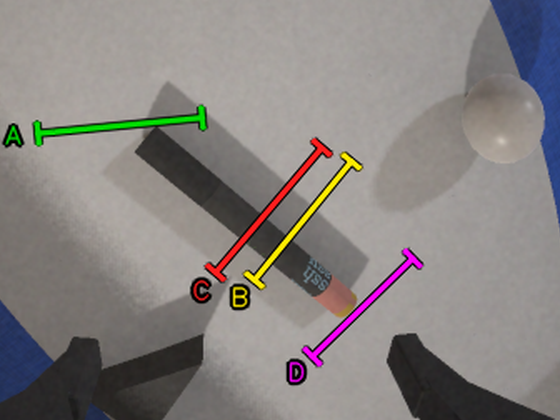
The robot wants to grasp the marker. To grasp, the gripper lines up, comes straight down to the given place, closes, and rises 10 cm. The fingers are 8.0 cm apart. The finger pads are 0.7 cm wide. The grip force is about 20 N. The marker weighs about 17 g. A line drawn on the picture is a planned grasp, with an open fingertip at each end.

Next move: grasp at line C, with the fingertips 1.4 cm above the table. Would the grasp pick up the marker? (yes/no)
no
